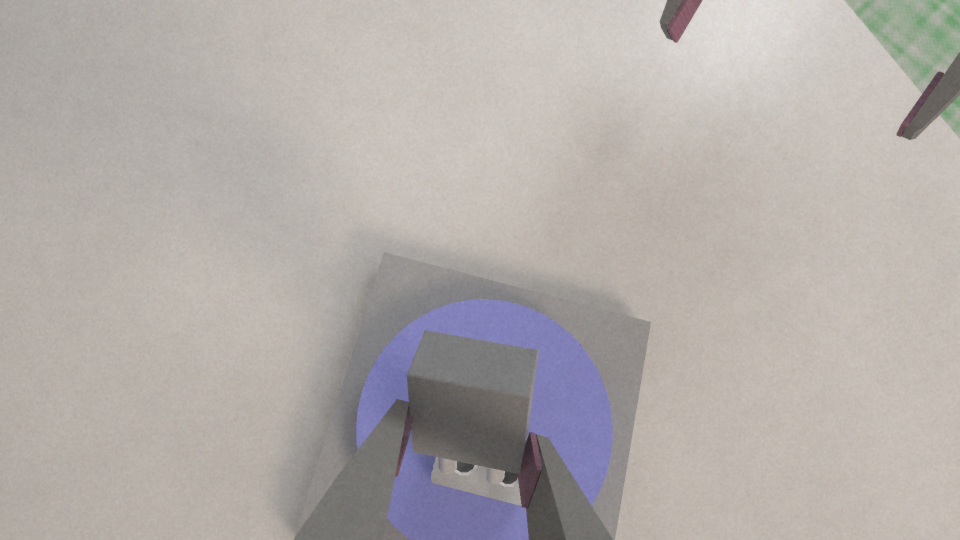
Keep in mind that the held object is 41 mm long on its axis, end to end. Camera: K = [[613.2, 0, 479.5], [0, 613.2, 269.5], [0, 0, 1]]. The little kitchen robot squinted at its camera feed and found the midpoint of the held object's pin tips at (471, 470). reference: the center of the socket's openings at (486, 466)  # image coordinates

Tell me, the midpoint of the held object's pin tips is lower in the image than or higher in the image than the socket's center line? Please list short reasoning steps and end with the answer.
Tip at (471, 470), socket at (486, 466)
Gap along the axis ≈ 8.3 mm
Pushed straight in, it lands at (469, 469)
Its miss has a component of 3.7 px down in the image
Scale that way ≈ 3.99 px/mm
Offset = 3.7 / 3.99 = 0.9 mm
So: Lower

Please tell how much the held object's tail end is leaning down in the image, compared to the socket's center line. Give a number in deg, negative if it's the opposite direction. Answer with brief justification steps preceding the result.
Tip at (471, 470)
30 mm back along its center line: (473, 395)
If it were straight, that would be at (481, 474)
The difference has a component of 79.4 px up in the image
At about 4.92 px/mm, that's 79.4 / 4.92 = 16.1 mm
Its tail end leans asin(16.1 / 30) = 32° that way, so its tip points down in the image
So: -32

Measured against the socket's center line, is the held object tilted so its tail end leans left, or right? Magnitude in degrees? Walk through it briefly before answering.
Tip at (471, 470)
30 mm back along its center line: (473, 395)
If it were straight, that would be at (481, 474)
The difference has a component of 6.1 px left
At about 4.74 px/mm, that's 6.1 / 4.74 = 1.3 mm
Its tail end leans asin(1.3 / 30) = 2° that way, so its tip points right
So: 2° left

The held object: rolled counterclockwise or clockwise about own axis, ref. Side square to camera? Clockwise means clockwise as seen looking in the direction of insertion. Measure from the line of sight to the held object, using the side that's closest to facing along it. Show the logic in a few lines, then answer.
Across its tip, its midline runs from (439, 464) to (503, 477)
Square to the camera, that would run from (438, 469) to (504, 471)
So it's rolled about 11° clockwise
So: Clockwise

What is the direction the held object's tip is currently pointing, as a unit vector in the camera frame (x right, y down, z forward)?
[-0.03, 0.76, 0.65]

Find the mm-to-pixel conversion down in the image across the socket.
4.0
